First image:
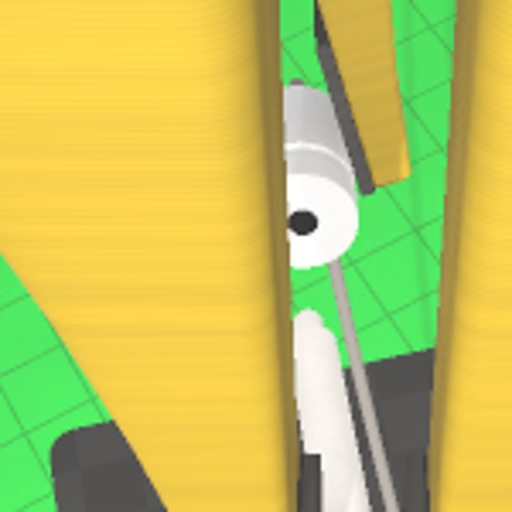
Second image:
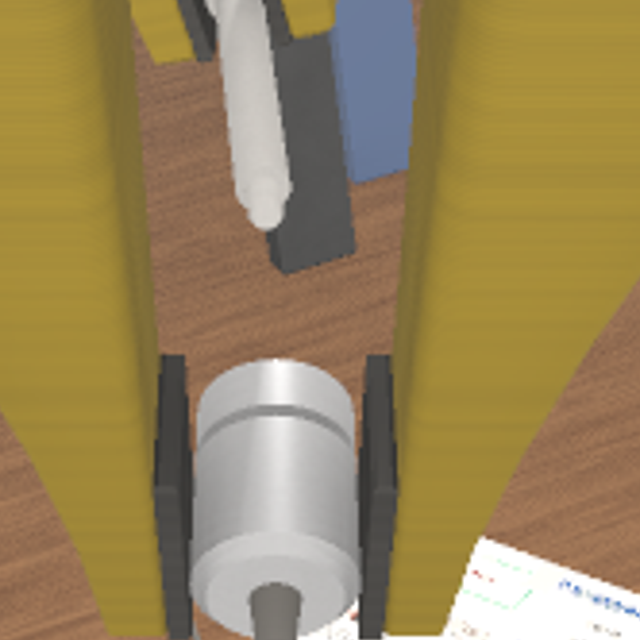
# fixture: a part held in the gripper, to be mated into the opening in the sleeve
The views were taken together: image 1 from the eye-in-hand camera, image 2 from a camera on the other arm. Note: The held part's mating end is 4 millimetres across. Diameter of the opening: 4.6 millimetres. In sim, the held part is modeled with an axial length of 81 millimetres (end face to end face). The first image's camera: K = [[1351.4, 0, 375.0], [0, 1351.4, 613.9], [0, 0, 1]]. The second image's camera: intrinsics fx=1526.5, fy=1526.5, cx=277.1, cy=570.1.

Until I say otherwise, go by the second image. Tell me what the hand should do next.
Swing the part's rear end 5° right, pivoting on its tip. Shift the part 1.0 mm right and 4.5 mm to the far side. Then slide it straight in.
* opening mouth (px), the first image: (302, 222)
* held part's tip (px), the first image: (307, 319)
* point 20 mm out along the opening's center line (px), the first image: (307, 313)
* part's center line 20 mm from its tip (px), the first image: (326, 424)
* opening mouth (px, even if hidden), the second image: (275, 416)
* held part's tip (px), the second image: (266, 218)
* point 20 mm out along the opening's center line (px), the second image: (275, 288)
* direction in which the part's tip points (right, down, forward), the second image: [0.09, 0.78, -0.62]
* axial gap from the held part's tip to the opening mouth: 26.7 mm
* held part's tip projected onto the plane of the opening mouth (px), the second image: (265, 385)
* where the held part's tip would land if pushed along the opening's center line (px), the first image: (300, 195)

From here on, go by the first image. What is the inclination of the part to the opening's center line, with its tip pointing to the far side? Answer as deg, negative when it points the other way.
+1
